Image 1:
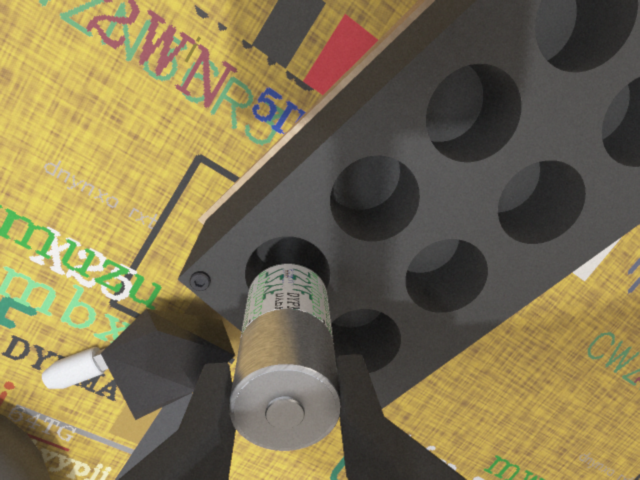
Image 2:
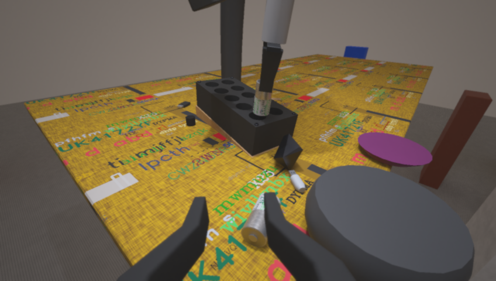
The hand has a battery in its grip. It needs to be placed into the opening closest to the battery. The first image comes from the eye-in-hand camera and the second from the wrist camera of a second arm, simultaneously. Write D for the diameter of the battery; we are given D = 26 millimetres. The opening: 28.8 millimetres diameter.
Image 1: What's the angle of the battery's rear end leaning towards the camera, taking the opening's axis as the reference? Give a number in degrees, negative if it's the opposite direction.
0

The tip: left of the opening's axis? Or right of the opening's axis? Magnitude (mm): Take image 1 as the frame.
right, 0.3 mm

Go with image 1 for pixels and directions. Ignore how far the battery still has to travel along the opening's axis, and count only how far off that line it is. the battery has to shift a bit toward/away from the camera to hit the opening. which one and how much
toward, 4.9 mm
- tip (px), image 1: [287, 298]
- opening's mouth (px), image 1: [287, 275]
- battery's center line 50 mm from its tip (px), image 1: [285, 410]
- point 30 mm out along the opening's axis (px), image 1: [286, 325]
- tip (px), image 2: [261, 112]
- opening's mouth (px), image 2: [257, 115]
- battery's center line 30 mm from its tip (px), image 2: [263, 94]
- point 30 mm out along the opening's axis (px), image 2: [259, 98]
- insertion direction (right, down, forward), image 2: [-0.10, 0.82, 0.57]
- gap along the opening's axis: 7.1 mm
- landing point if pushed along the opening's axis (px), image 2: [260, 116]
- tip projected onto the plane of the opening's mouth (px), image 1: [288, 288]
